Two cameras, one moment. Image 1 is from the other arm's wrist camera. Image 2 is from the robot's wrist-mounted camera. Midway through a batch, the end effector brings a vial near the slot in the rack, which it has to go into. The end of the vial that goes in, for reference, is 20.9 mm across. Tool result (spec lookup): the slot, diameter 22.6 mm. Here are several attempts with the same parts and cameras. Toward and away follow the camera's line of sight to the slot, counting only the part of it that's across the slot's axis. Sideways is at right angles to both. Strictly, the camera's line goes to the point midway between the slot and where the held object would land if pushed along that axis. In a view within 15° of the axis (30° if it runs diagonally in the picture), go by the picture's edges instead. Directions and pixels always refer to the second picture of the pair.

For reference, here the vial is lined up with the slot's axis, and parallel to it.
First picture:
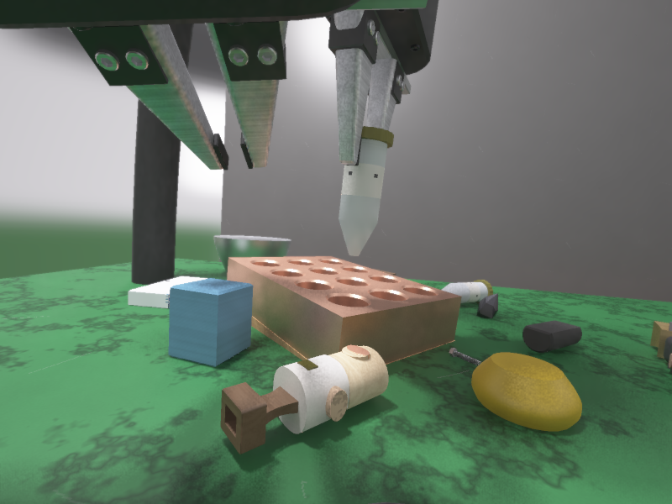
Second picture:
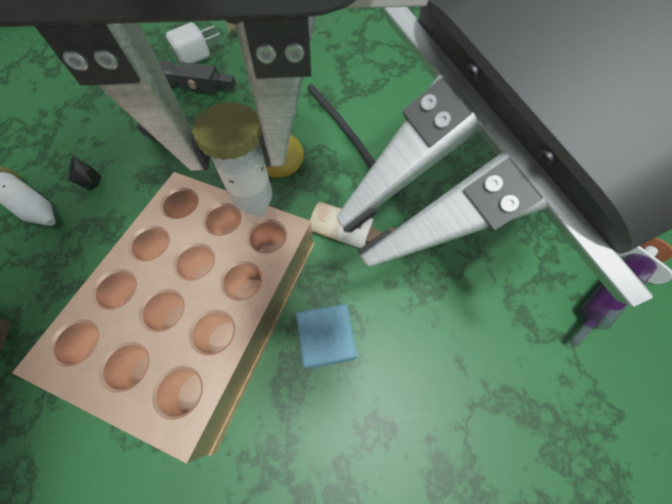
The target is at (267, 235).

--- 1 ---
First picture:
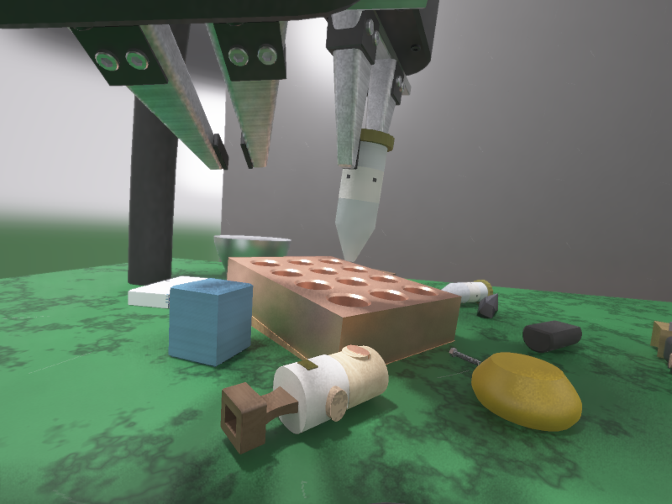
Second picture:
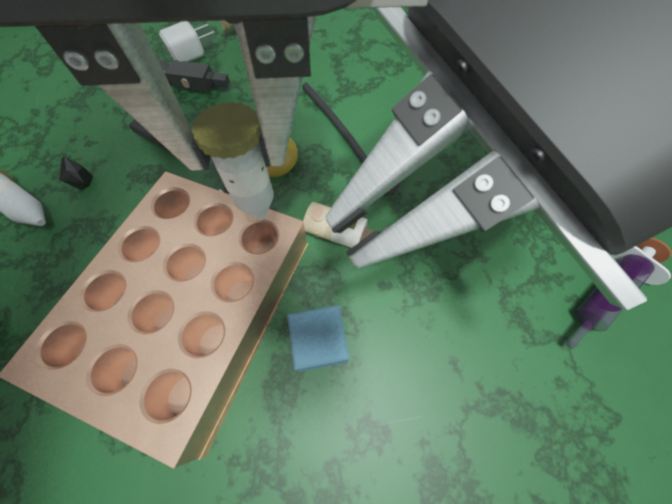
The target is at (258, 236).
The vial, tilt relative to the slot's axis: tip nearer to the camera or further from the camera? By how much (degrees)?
nearer, 1.7 degrees

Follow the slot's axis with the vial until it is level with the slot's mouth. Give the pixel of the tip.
(267, 235)

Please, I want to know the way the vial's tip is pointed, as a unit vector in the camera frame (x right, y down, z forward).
[0.00, 0.46, 0.89]

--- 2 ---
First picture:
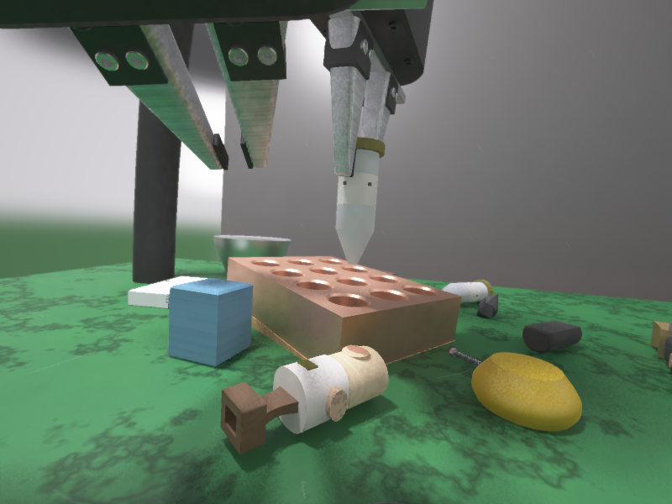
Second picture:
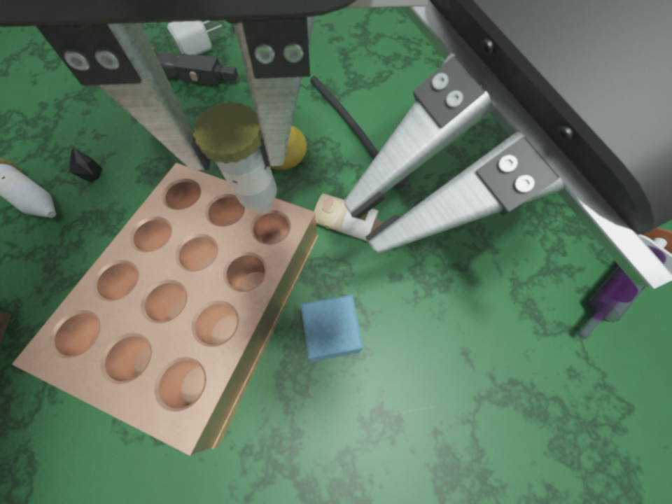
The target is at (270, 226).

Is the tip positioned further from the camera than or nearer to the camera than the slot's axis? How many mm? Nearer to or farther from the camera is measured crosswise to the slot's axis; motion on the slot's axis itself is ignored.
nearer, 0.1 mm

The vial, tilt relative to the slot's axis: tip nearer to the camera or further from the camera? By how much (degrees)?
further, 3.5 degrees

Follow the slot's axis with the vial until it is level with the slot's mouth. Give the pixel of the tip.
(270, 226)

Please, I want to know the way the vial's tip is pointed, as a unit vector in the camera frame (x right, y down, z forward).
[0.02, 0.37, 0.93]

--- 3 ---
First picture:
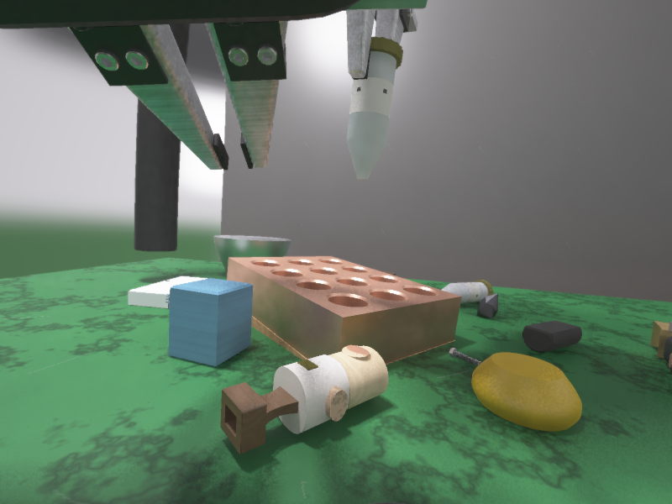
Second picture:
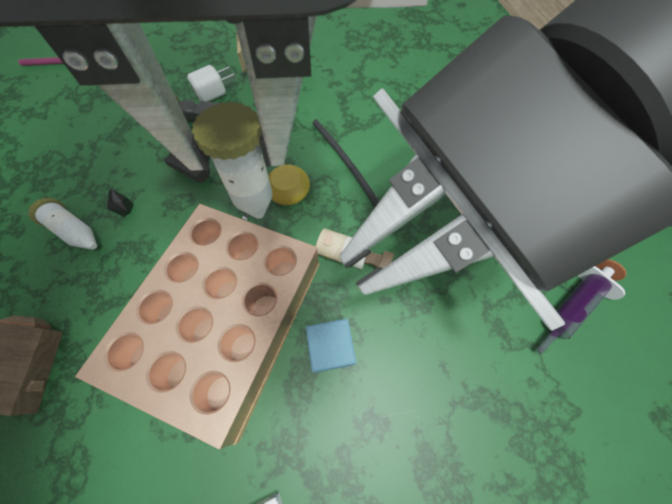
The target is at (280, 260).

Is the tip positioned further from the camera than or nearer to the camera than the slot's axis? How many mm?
nearer, 0.6 mm

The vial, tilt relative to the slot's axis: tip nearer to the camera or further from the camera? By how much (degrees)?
further, 0.3 degrees

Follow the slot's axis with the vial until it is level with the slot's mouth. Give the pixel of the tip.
(277, 262)

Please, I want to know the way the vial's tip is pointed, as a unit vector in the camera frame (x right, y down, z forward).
[-0.02, 0.44, 0.90]

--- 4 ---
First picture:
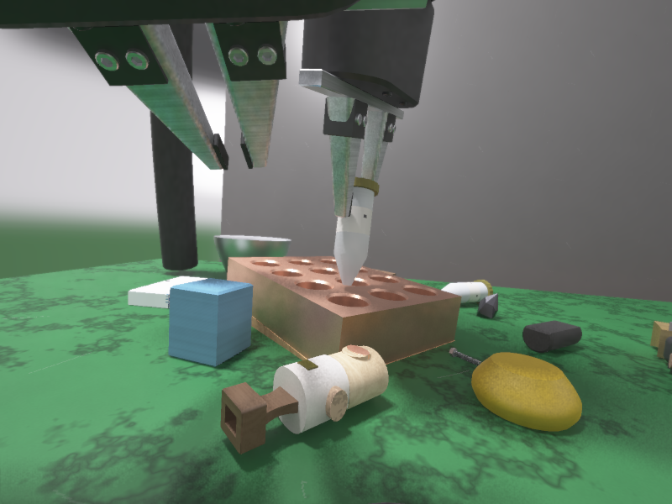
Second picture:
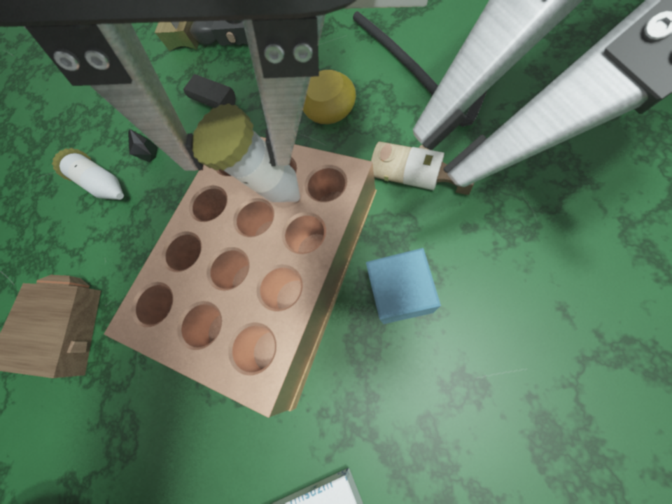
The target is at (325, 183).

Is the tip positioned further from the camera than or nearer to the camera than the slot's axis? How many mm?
nearer, 2.8 mm

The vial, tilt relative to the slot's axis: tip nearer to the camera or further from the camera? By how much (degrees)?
further, 1.0 degrees

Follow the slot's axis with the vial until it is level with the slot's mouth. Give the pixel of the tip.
(297, 200)

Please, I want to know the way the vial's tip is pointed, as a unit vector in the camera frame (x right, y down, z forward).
[0.36, 0.23, 0.90]

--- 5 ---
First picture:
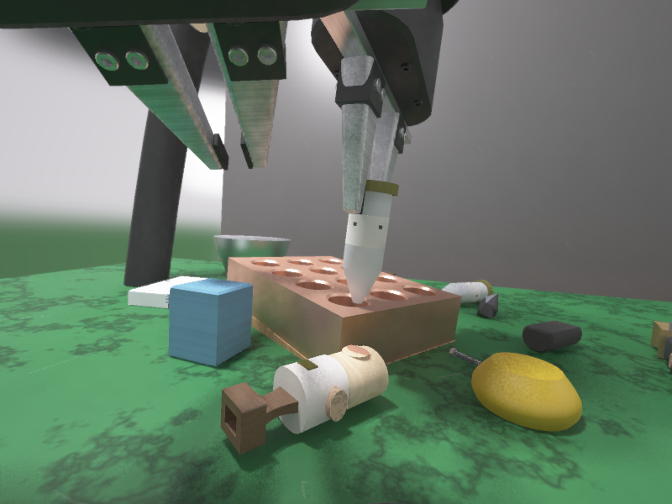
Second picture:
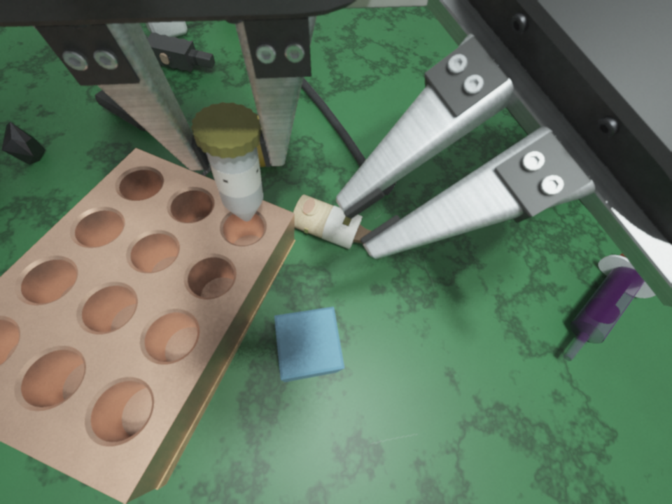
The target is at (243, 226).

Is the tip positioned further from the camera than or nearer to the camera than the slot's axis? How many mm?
further, 5.4 mm

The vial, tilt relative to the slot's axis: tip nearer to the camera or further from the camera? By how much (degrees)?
nearer, 0.5 degrees

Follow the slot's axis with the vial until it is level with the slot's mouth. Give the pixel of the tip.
(246, 217)

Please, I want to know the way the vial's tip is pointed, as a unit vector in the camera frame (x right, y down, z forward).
[-0.12, 0.47, 0.87]
